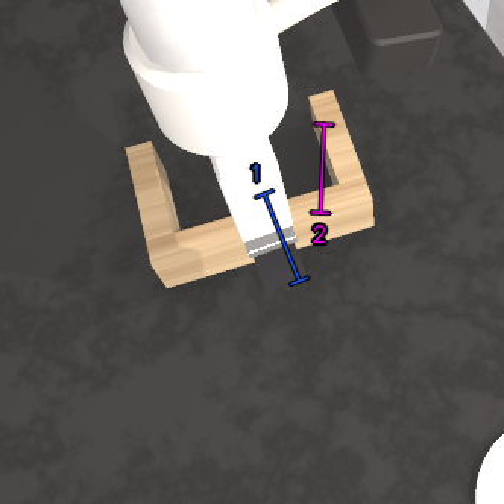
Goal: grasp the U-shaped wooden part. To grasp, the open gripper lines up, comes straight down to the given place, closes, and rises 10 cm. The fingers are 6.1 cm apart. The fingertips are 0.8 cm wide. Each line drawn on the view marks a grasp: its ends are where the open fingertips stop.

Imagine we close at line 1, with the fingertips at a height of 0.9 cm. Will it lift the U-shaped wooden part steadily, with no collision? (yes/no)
yes
